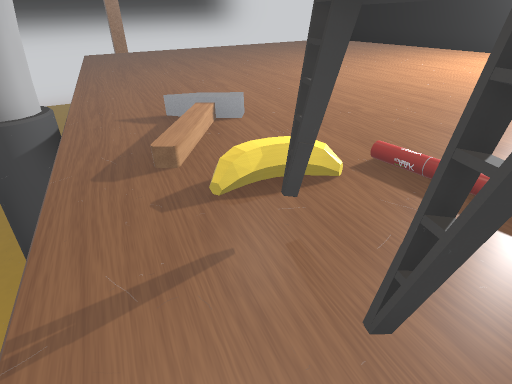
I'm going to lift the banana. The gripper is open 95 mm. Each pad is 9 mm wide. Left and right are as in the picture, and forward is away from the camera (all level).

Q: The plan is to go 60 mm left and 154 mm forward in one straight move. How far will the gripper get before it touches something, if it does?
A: About 55 mm
